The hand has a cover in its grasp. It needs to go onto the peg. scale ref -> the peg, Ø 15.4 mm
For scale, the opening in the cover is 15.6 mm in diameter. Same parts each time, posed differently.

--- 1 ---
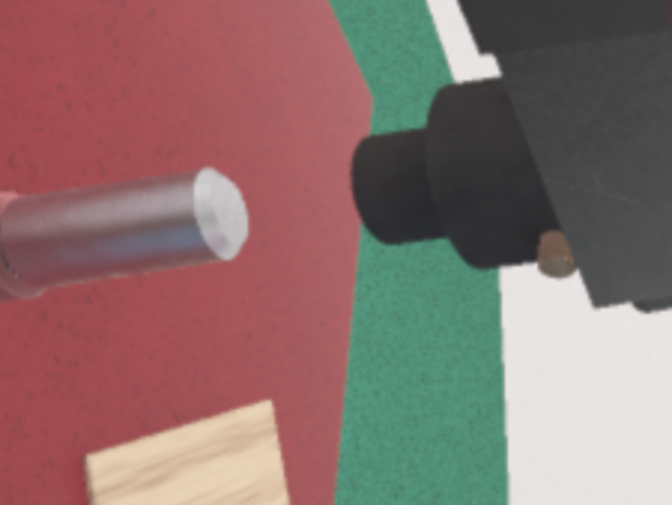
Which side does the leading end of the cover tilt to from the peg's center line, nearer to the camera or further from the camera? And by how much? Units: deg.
13° further

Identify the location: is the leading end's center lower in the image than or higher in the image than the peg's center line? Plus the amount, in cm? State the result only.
0.04 cm lower

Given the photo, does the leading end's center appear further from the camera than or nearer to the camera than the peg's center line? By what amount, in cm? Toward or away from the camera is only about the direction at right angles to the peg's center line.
0.42 cm further

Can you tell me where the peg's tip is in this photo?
[231, 212]

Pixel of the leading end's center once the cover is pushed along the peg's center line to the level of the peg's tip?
[242, 212]

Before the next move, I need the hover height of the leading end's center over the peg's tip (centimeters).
2.32

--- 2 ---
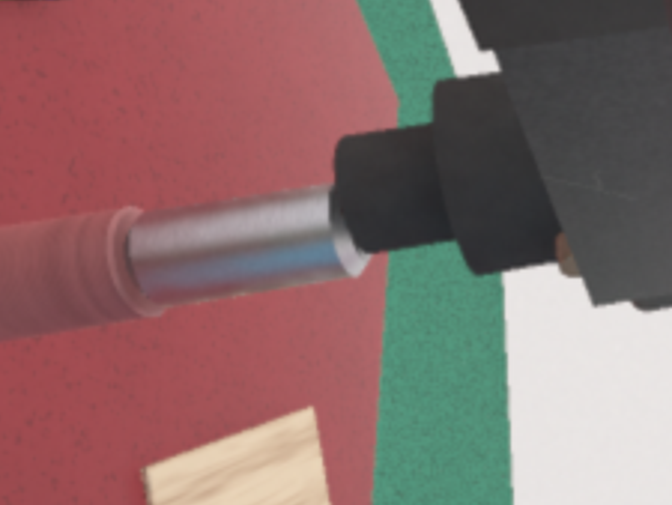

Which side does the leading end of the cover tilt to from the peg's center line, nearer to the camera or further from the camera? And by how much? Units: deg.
0°

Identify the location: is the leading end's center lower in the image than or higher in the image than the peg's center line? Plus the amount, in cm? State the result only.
0.51 cm higher

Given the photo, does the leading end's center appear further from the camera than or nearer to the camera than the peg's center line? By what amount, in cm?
0.13 cm further

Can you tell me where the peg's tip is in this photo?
[359, 227]

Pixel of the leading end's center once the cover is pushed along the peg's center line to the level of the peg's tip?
[355, 195]

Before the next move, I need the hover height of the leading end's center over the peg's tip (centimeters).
0.01

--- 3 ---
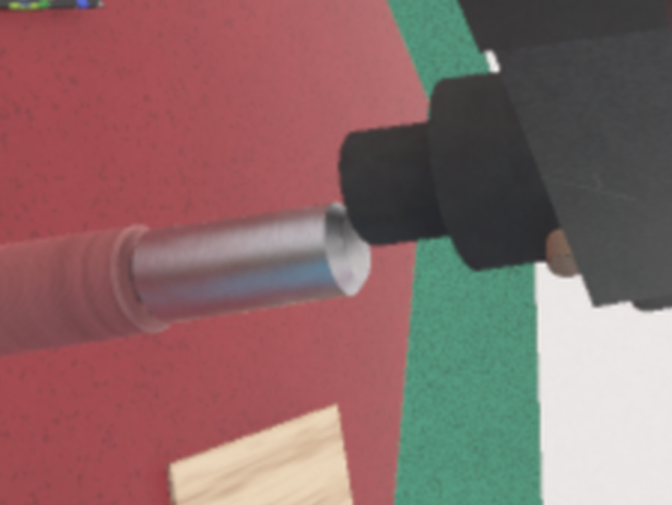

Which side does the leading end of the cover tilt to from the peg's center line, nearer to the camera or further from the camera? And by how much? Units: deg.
3° further

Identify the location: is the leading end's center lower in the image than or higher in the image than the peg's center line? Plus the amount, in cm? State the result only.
0.91 cm higher

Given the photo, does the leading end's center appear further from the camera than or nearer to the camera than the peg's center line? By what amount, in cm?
0.37 cm further

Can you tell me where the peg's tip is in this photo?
[356, 246]

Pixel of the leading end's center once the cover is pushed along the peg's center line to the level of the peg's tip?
[353, 191]

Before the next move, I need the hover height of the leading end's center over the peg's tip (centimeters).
0.18

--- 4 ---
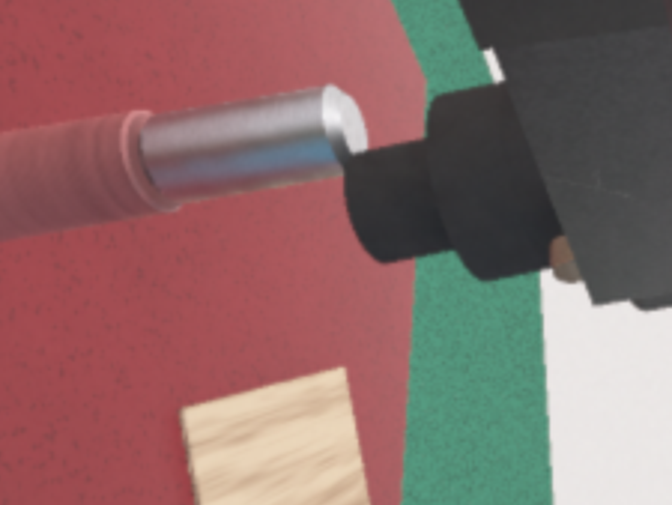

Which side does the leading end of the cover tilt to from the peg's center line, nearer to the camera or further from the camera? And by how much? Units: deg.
5° further

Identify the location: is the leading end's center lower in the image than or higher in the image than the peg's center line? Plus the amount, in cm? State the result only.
1.38 cm lower

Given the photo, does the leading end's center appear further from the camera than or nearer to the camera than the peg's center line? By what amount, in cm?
0.42 cm nearer

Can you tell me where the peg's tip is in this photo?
[354, 128]

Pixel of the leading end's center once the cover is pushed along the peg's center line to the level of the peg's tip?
[366, 209]

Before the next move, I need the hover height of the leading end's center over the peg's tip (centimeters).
0.10

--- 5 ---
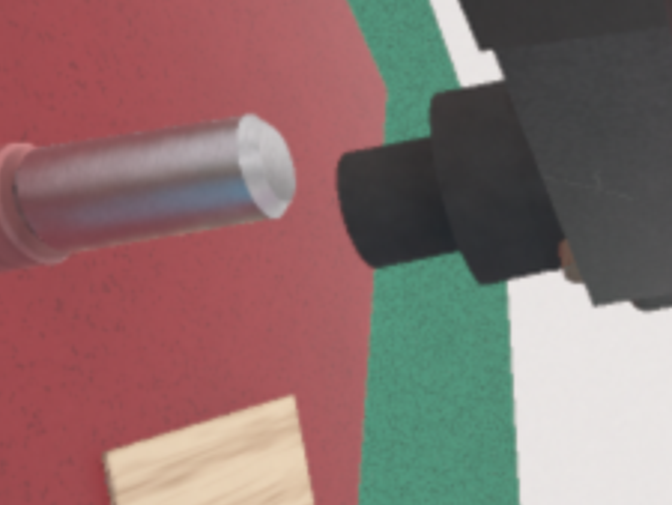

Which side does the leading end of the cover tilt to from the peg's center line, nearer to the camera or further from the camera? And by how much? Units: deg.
1° further

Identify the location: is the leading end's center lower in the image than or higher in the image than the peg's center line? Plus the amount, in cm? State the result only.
0.92 cm lower

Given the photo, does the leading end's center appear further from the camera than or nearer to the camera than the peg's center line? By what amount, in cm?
1.13 cm further

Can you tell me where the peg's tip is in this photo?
[277, 164]

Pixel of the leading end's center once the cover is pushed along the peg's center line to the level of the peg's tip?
[319, 218]

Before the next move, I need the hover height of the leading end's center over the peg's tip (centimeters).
0.65

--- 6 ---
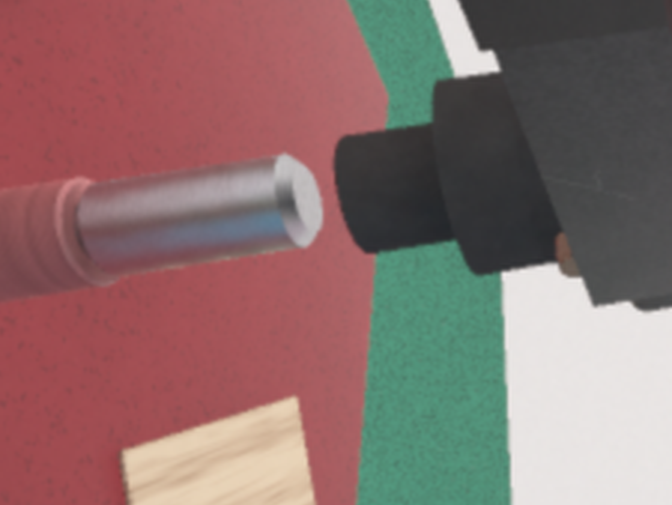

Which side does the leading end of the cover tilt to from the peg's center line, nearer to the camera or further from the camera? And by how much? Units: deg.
0°

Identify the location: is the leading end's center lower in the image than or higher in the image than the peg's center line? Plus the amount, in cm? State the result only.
0.07 cm lower

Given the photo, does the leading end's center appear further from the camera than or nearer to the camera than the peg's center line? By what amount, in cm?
0.32 cm nearer

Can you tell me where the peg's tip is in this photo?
[308, 198]

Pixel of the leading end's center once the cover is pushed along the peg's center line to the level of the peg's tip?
[301, 204]

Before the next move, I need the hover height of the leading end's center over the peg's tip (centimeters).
0.85

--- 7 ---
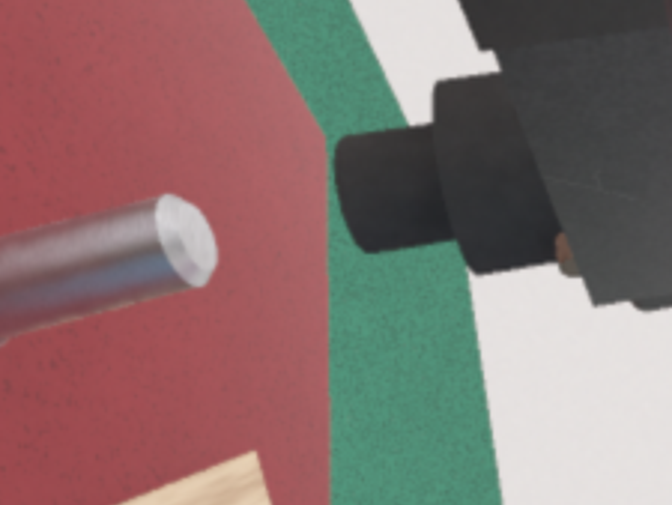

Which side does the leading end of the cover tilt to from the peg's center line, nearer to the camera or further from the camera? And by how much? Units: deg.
3° further

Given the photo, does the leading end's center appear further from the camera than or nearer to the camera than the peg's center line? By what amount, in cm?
0.33 cm nearer

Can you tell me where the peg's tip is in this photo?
[197, 237]

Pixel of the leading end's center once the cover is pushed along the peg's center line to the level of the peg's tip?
[188, 239]

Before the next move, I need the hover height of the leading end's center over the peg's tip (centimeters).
2.60

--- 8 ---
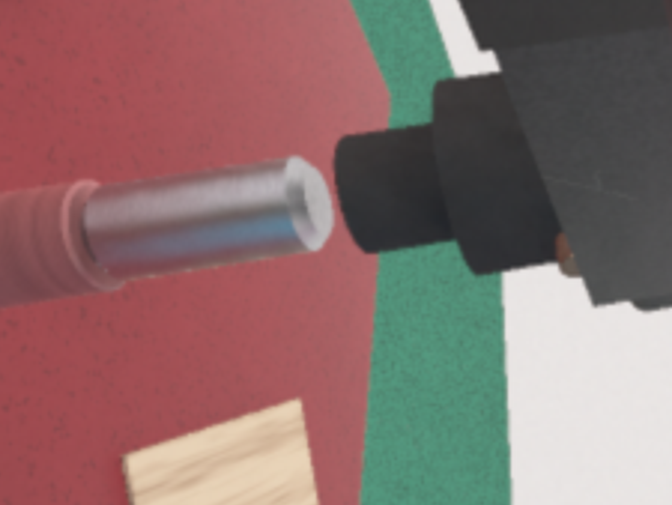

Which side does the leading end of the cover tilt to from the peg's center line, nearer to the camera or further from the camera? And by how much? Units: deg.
0°

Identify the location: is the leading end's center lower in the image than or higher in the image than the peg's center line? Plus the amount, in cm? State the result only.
0.00 cm

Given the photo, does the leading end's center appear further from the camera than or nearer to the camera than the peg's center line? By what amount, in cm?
0.00 cm

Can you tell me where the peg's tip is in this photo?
[318, 201]

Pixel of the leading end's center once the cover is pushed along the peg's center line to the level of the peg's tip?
[318, 201]

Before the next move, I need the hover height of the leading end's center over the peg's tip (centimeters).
0.59
